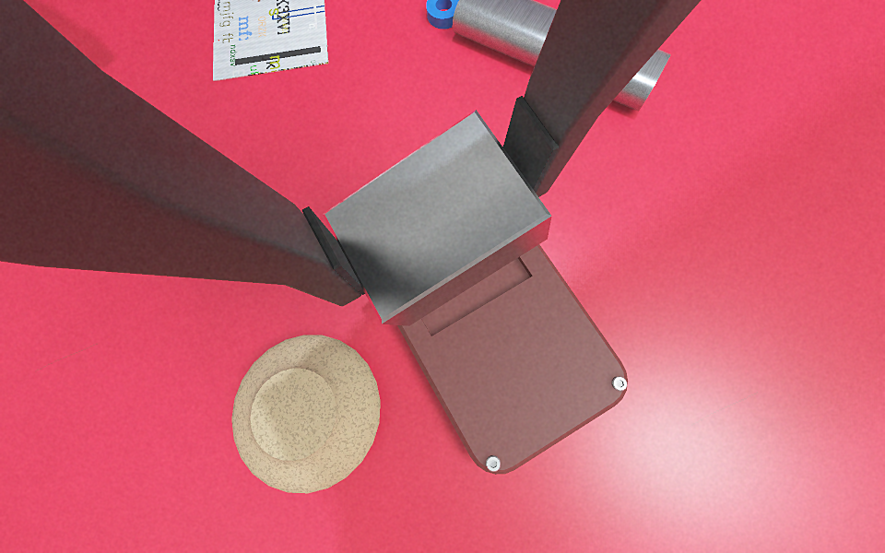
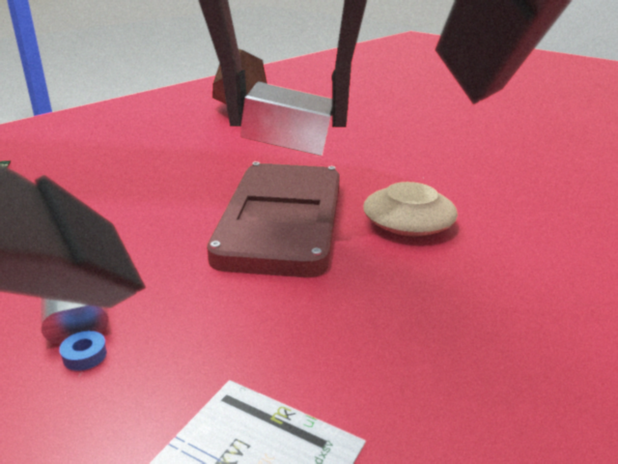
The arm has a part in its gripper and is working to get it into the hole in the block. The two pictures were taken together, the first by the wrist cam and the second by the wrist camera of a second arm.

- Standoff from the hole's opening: 40.6 mm
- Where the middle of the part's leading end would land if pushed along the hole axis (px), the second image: [285, 209]
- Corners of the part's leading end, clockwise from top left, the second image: [252, 120], [325, 137], [320, 156], [241, 138]
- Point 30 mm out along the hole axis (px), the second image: [279, 157]
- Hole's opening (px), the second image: [279, 209]
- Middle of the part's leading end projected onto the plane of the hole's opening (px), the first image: [453, 275]
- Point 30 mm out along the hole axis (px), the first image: [459, 244]

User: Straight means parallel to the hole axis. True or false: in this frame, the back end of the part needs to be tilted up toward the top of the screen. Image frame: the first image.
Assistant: True

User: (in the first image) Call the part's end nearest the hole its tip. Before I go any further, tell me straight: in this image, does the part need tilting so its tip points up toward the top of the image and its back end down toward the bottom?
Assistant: No
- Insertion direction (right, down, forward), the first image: [0.06, 0.25, 0.97]
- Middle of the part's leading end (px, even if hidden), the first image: [448, 237]
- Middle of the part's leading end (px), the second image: [285, 137]
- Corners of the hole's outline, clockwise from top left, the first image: [391, 266], [488, 210], [532, 276], [431, 336]
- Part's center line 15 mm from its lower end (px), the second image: [290, 109]
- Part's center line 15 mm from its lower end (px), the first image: [435, 221]

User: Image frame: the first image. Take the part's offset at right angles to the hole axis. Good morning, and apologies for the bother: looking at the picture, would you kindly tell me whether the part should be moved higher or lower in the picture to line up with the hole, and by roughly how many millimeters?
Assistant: Higher, by 1.7 mm

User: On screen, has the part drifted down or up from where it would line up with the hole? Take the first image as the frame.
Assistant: Down

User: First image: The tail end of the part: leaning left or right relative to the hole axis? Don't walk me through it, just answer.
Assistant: Left

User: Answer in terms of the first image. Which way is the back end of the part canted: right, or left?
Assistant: It's canted left.

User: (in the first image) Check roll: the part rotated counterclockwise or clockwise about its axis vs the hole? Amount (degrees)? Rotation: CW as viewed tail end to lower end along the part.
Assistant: 0°
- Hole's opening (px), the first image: [460, 271]

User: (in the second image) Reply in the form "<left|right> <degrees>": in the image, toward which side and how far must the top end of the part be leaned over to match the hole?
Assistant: left 10

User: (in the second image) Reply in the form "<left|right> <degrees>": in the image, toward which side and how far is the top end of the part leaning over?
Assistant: right 10
